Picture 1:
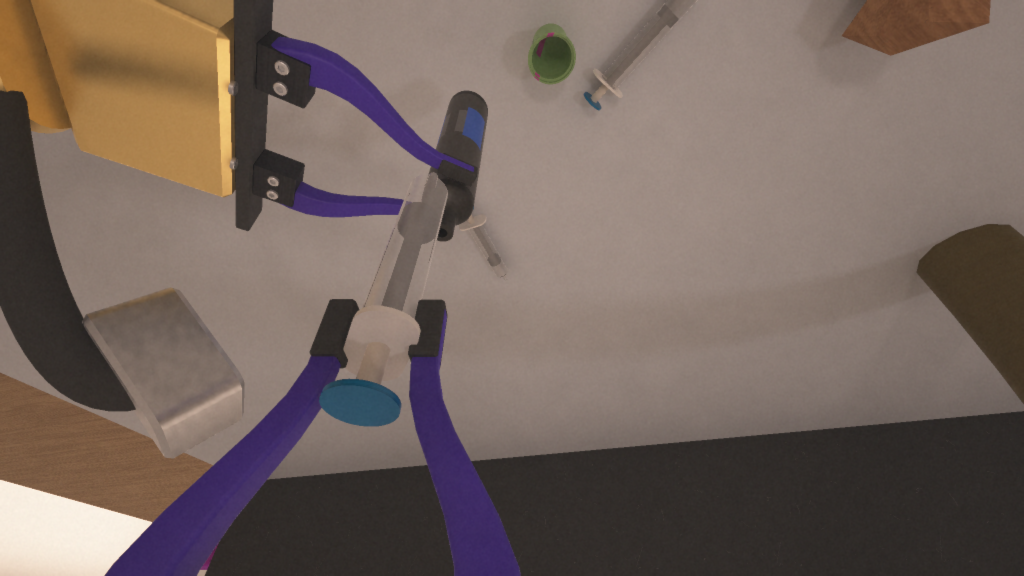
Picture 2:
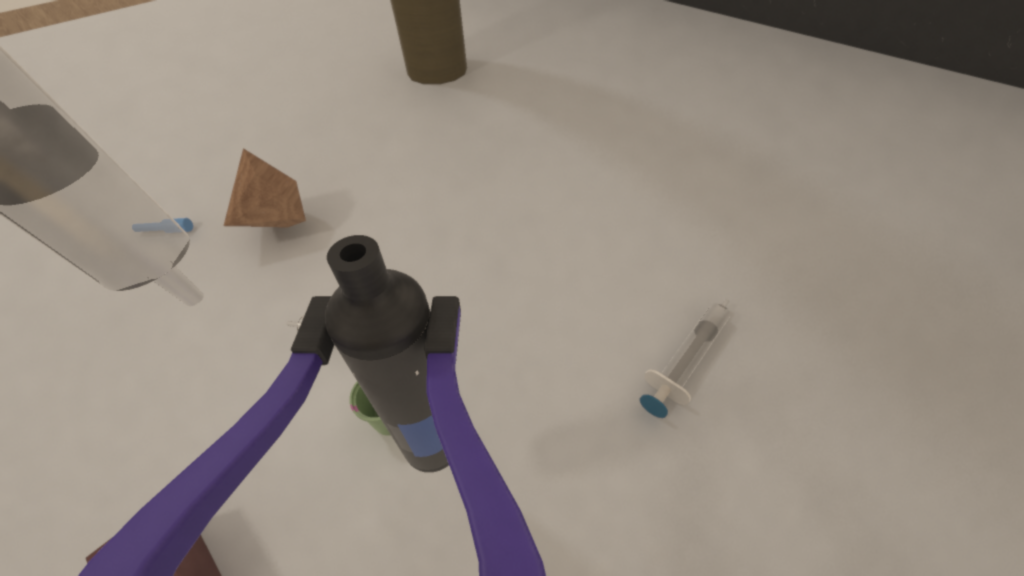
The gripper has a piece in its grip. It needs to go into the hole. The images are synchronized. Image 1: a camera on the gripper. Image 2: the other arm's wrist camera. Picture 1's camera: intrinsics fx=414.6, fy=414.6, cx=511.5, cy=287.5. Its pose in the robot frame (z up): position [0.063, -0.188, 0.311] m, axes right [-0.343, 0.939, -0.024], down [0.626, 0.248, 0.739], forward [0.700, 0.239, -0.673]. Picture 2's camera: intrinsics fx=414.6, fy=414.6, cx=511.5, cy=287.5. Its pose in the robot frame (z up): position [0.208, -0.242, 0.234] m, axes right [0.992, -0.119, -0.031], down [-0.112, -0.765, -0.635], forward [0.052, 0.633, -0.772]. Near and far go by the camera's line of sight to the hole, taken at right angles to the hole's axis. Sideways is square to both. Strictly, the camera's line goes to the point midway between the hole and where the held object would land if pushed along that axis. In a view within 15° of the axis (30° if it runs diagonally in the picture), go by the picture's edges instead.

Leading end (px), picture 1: (433, 176)
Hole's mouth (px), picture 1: (441, 232)
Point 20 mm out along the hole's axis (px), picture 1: (433, 266)
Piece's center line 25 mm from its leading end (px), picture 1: (421, 213)
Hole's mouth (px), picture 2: (352, 252)
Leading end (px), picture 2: (194, 298)
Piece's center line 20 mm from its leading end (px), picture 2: (96, 216)
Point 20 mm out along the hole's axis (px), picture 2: (316, 166)
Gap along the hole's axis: 0.3 mm
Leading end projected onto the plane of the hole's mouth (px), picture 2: (195, 299)
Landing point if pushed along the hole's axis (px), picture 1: (433, 175)
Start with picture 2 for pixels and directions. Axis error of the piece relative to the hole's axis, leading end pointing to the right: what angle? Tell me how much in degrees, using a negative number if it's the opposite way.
5
